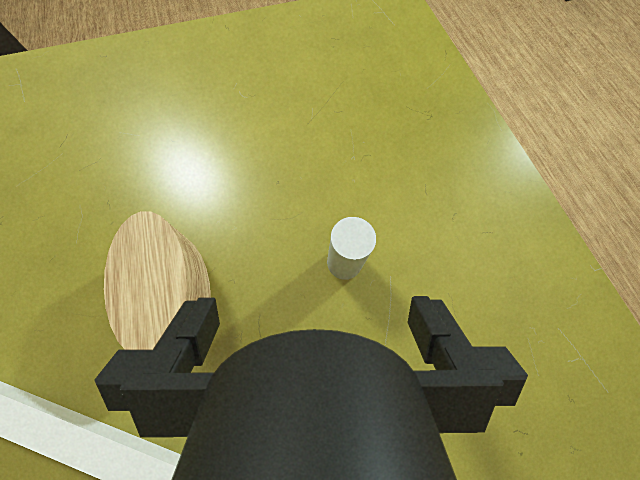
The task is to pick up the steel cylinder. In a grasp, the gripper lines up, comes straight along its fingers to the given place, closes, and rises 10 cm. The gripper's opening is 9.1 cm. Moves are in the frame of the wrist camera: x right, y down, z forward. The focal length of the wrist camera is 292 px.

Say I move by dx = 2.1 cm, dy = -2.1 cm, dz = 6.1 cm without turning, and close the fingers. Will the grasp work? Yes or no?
Yes

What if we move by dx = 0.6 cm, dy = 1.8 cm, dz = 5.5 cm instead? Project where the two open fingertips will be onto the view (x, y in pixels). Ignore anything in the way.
(255, 317) and (392, 316)

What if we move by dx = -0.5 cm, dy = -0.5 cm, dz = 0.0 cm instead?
(207, 300) and (398, 299)

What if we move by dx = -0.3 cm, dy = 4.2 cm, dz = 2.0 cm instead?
(225, 379) and (392, 377)

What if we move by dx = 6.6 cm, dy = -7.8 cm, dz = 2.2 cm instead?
(352, 158) and (516, 159)
